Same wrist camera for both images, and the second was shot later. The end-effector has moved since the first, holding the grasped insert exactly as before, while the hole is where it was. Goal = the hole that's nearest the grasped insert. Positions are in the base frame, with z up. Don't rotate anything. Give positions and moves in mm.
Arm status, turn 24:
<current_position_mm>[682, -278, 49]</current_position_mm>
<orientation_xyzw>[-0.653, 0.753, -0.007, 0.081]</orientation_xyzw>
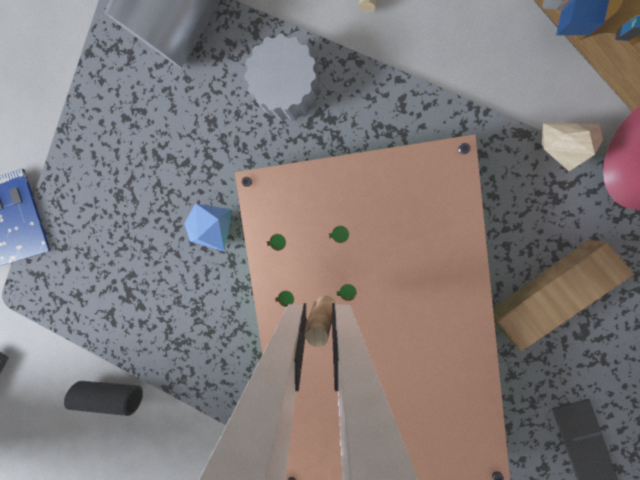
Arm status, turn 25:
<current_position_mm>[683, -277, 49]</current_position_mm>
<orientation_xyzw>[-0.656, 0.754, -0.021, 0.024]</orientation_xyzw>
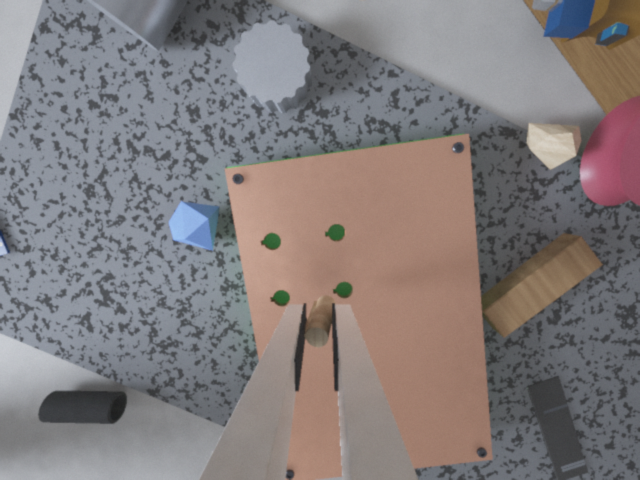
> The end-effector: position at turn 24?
[682, -278, 49]
